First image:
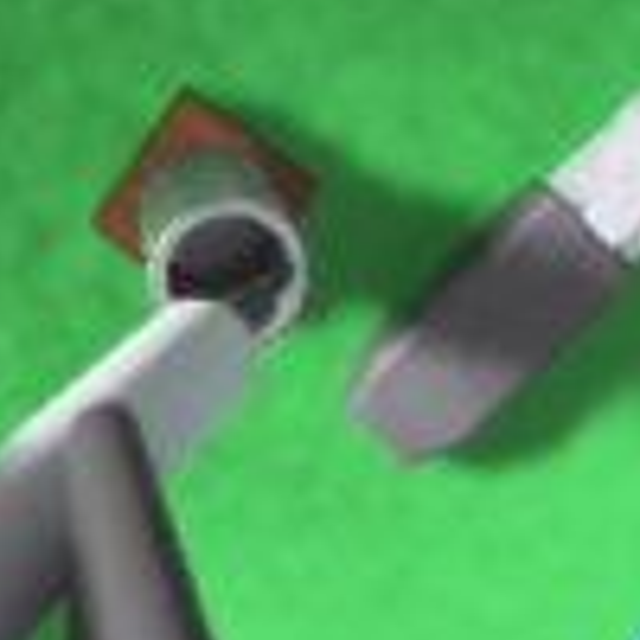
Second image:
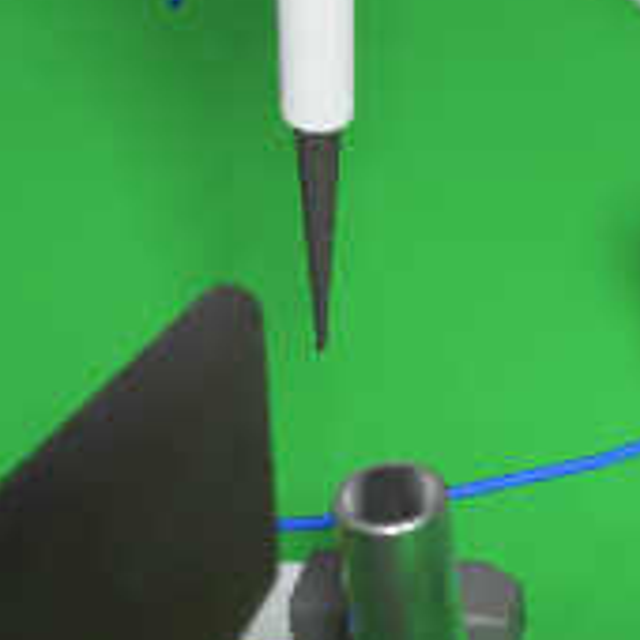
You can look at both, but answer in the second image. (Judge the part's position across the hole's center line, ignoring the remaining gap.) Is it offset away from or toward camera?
Away
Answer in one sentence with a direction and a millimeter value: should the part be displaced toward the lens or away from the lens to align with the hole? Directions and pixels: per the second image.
It should be displaced 1.6 mm toward the lens.
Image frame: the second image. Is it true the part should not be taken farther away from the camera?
Yes
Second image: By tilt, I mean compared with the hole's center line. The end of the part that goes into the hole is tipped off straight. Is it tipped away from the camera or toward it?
away
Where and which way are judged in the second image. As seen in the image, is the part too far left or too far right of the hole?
Too far left
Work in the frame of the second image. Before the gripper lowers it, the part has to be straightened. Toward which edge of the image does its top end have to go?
Left
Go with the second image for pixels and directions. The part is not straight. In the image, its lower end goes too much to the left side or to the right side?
left
